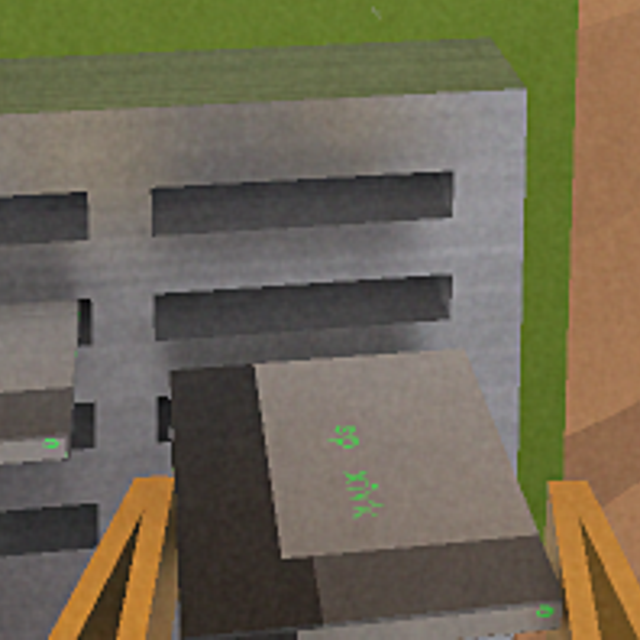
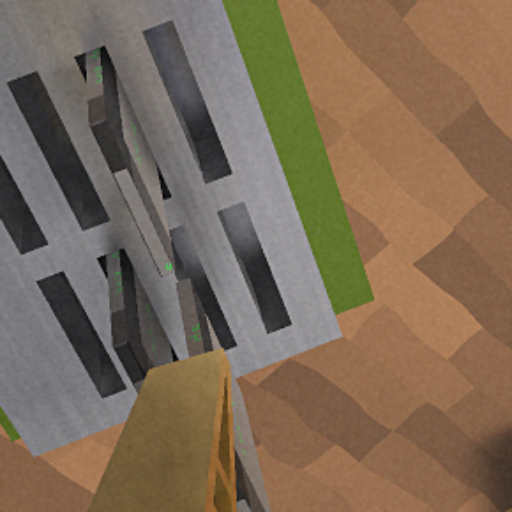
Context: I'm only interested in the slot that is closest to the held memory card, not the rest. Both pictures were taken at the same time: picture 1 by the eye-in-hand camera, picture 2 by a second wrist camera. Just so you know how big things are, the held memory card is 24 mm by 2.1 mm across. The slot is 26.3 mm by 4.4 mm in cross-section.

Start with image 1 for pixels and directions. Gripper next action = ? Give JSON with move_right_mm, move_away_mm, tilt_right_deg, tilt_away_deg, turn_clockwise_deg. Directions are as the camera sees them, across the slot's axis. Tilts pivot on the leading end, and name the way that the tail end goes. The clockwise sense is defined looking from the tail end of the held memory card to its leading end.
{"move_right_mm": 0.0, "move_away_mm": 0.2, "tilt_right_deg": 0, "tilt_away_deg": 0, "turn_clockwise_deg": 0}
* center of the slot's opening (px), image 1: (305, 307)
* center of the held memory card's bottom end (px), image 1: (318, 369)
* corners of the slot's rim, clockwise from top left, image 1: (153, 293), (452, 273), (451, 319), (154, 341)
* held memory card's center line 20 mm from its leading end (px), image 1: (351, 518)
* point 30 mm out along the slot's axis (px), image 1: (350, 510)
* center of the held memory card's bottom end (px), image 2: (210, 339)
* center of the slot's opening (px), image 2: (198, 292)
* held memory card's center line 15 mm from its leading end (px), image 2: (226, 416)
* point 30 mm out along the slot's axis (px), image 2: (231, 440)
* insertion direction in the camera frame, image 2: [-0.19, -0.42, 0.89]
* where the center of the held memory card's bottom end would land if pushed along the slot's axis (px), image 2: (199, 292)
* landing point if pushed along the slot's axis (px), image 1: (304, 305)
